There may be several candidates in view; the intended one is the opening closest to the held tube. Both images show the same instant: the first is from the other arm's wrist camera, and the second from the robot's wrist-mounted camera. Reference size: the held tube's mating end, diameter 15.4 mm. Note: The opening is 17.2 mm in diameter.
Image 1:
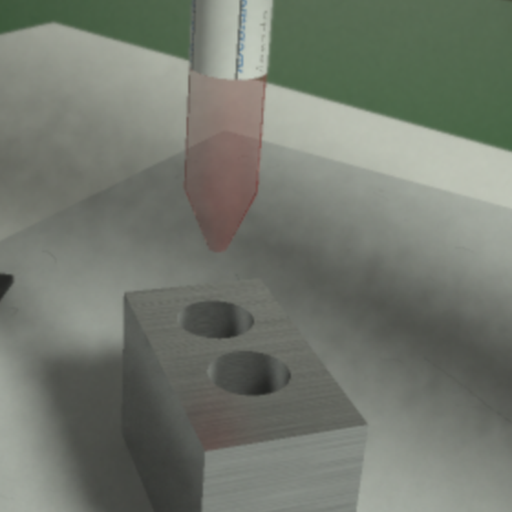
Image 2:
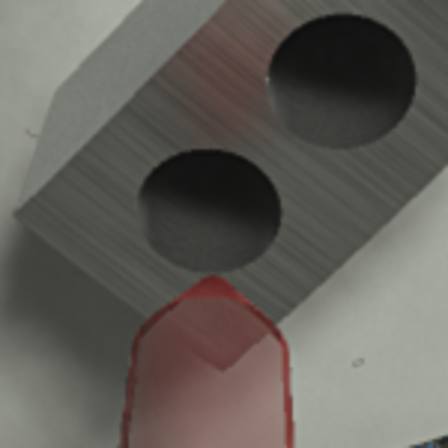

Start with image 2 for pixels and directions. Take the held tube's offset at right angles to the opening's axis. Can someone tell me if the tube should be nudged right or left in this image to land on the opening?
It should be nudged left.
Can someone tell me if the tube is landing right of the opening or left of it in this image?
It's landing right of it.
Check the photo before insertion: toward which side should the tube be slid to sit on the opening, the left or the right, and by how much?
The left, 1 mm
